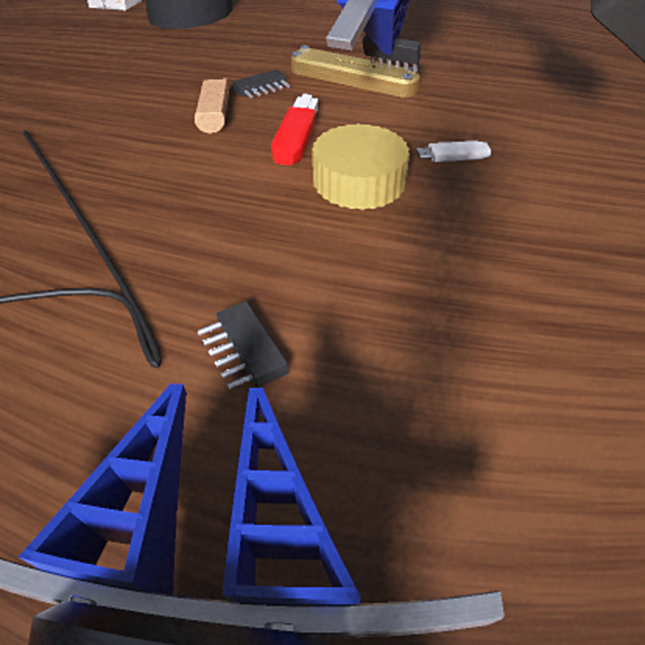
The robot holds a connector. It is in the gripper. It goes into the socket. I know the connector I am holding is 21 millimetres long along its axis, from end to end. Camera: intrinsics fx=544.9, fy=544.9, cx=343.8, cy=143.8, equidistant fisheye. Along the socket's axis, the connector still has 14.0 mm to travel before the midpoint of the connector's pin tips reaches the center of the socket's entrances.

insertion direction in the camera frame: [-0.02, 0.84, 0.54]
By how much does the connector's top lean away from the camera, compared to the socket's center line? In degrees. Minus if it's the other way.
-20
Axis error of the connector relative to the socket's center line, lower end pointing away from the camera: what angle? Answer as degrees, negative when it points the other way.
20
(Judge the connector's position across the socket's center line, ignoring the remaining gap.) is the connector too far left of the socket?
no
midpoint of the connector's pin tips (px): (393, 67)
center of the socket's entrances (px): (355, 62)
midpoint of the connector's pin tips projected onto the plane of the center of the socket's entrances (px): (392, 88)
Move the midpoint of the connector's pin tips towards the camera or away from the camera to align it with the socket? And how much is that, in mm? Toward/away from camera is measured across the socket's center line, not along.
Hard to tell from this view: somewhere between 29.0 mm away and 39.0 mm away. A closer look or another angle would help.
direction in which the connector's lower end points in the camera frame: [0.15, 0.60, 0.79]
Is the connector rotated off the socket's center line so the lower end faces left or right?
right
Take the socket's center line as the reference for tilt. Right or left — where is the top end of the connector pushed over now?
It is pushed over to the left.
